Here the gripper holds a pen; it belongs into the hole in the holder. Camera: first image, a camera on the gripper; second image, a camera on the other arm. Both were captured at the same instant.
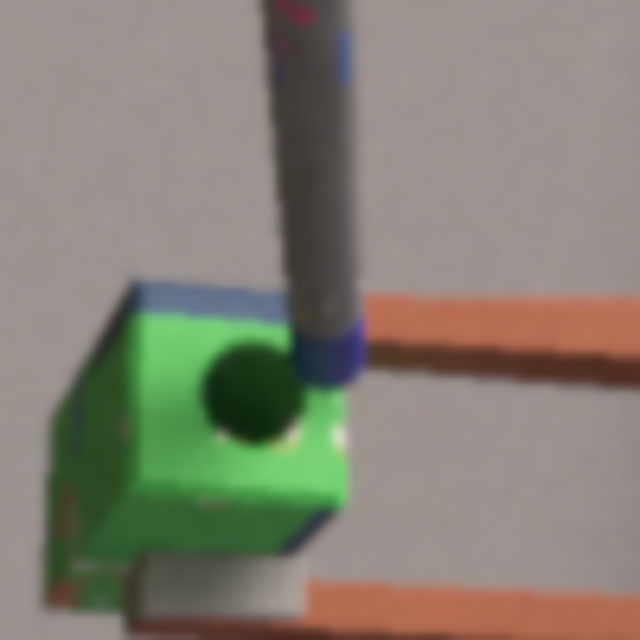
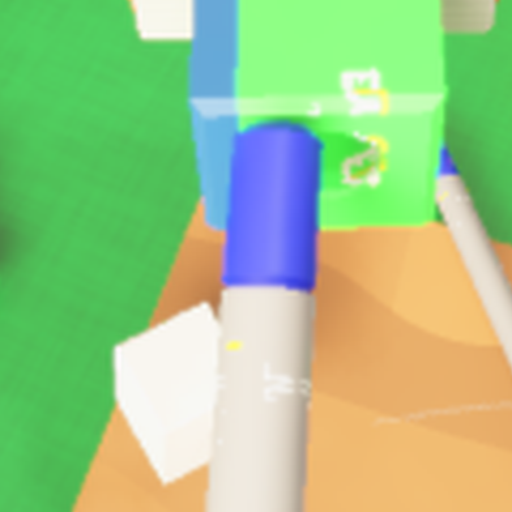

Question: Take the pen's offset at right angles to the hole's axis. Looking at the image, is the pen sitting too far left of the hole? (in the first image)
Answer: No

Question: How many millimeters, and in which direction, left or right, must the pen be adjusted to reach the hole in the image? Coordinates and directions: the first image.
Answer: 7.5 mm, left

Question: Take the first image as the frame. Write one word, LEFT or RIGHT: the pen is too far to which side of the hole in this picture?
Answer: RIGHT

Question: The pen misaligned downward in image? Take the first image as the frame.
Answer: No

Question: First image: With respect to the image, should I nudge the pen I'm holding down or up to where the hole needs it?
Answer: down

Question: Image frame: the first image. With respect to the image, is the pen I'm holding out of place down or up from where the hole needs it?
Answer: up

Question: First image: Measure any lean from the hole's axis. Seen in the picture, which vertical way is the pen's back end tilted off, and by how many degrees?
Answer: Up, 4°

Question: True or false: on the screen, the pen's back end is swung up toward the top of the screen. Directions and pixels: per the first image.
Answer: True

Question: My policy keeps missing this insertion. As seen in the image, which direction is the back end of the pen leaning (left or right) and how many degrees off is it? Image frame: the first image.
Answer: Left, 17 degrees

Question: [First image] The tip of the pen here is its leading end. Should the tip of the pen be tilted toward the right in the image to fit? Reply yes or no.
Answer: no
